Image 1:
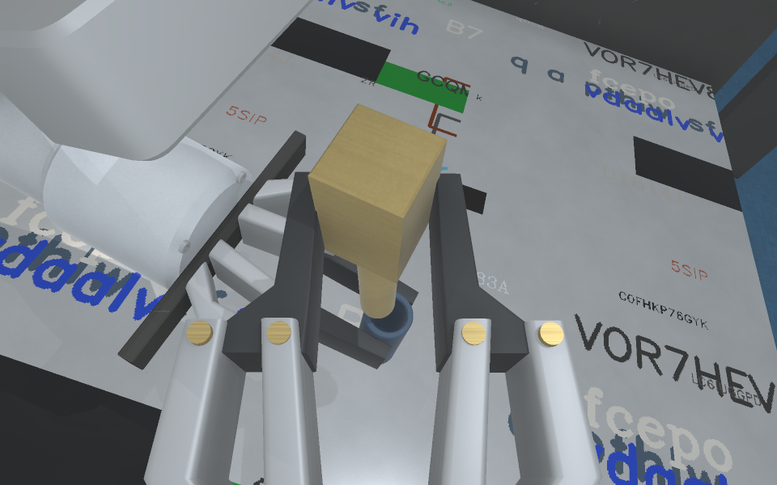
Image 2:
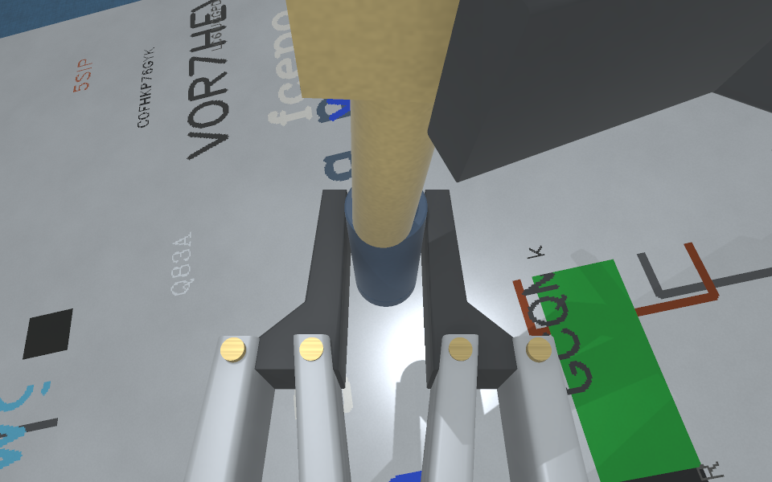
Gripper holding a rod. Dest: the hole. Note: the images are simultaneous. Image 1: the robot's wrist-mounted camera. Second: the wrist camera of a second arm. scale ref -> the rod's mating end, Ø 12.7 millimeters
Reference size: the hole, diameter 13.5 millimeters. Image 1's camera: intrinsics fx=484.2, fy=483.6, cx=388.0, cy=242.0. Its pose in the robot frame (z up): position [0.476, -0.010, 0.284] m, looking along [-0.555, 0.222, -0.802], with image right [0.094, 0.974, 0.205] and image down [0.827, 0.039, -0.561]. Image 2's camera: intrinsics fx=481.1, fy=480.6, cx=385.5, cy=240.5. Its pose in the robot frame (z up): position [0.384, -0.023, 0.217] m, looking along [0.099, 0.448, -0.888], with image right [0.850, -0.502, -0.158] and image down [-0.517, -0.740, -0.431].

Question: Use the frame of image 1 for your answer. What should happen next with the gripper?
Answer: Swing the rod's back end 6 degrees to the right and 3 degrees further from the camera, pivoting on its leading end. Shift the rod 5.5 mm to the right and 1.4 mm nearer to the camera. Then push it straight in.

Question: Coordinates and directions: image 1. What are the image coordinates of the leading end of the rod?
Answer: [377, 301]

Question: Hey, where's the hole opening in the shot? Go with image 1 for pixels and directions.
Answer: [388, 313]

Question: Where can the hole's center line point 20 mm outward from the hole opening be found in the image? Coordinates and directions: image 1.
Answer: [397, 294]

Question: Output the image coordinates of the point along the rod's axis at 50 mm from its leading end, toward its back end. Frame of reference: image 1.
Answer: [378, 241]

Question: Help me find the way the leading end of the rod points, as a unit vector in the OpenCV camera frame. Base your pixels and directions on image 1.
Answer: [-0.02, 0.44, 0.90]

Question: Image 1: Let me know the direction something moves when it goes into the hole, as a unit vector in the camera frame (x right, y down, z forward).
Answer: [-0.14, 0.45, 0.89]

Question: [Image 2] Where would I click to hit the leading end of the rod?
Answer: [382, 219]

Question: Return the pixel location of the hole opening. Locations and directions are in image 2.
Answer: [385, 205]

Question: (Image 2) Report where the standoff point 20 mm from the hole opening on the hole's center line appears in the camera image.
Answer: [385, 150]

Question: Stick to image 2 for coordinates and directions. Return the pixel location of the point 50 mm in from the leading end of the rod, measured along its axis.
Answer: [405, 47]

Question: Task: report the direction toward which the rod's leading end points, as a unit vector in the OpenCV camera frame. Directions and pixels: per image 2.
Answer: [-0.06, 0.35, 0.94]

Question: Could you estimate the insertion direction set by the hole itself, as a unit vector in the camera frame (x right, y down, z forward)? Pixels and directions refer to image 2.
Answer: [0.00, 0.43, 0.90]

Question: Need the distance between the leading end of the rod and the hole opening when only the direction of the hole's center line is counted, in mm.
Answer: 3.6 mm

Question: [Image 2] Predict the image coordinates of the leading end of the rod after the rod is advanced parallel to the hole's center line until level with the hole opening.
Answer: [382, 227]

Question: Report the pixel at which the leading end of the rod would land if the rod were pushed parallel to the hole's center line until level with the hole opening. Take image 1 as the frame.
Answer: [376, 305]
